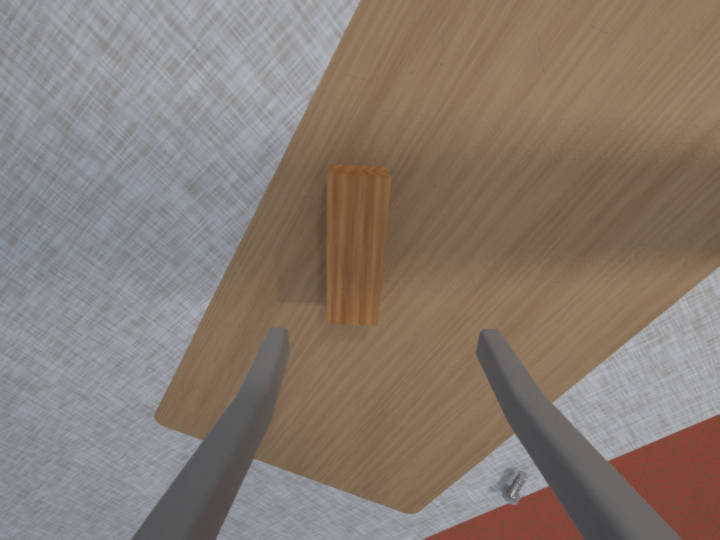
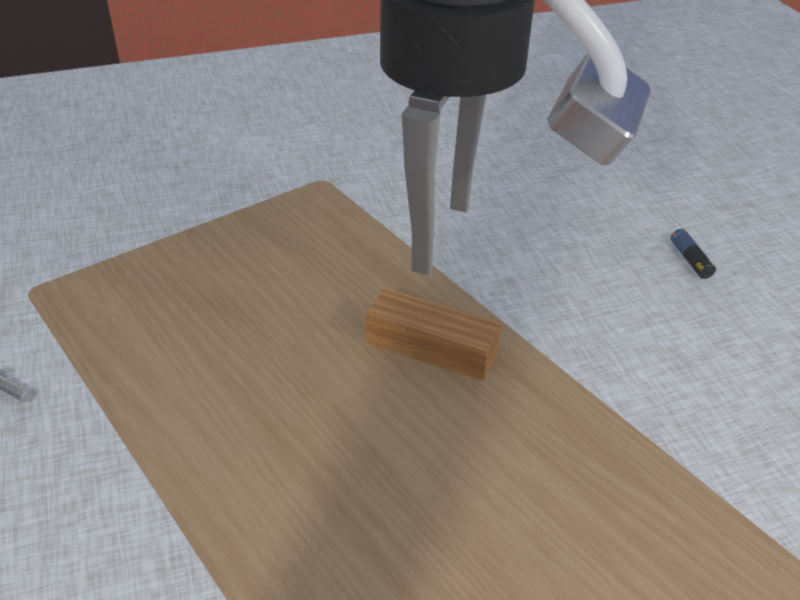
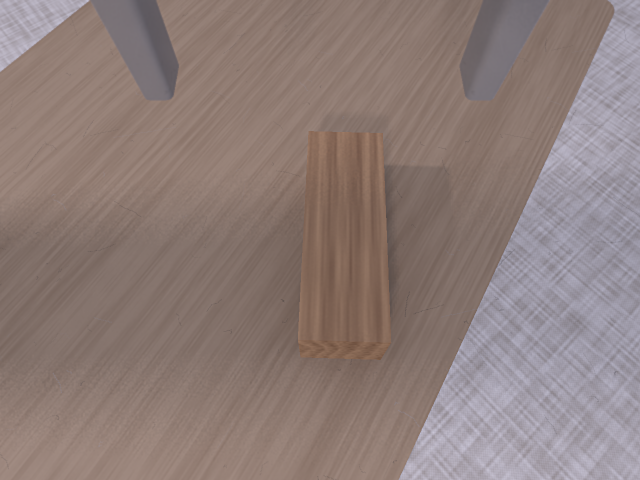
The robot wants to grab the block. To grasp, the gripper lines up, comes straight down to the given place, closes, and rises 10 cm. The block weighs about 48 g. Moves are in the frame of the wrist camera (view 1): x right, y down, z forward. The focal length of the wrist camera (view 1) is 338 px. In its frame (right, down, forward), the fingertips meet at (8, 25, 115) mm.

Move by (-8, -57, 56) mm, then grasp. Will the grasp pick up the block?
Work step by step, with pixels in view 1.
Open fingertips: (295, 204) and (422, 206)
Their height above the table: 31 mm
Way in: clear.
Between the pads: nothing. They close 2 mm short of it.
Answer: No
